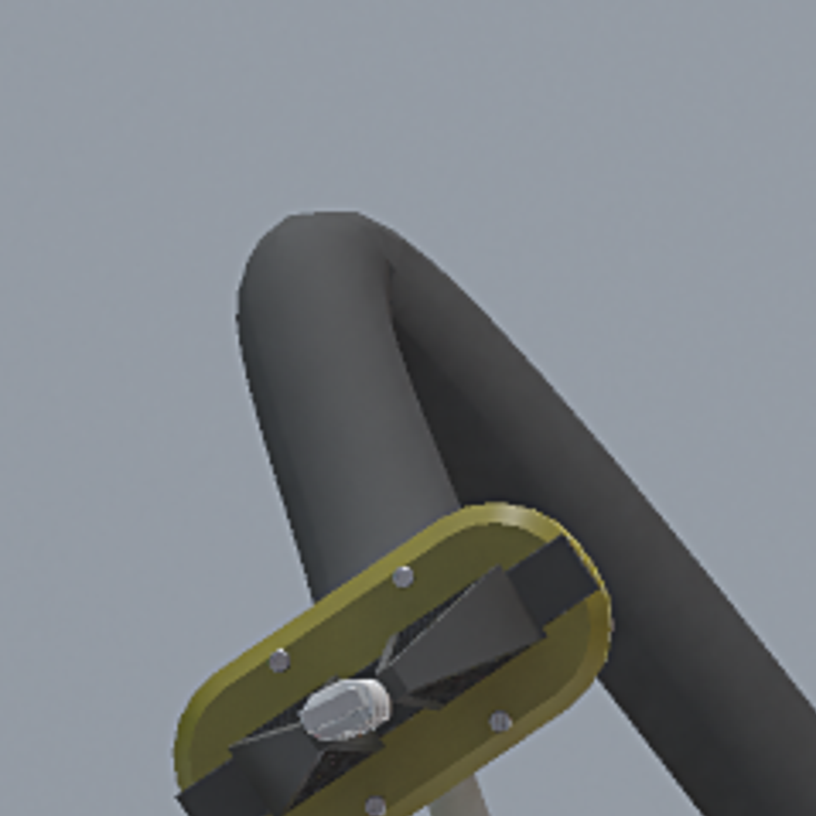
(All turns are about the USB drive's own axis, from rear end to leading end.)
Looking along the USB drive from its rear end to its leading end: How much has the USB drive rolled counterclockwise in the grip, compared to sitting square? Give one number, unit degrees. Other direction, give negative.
9

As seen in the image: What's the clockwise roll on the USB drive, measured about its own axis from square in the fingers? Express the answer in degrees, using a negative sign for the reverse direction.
9
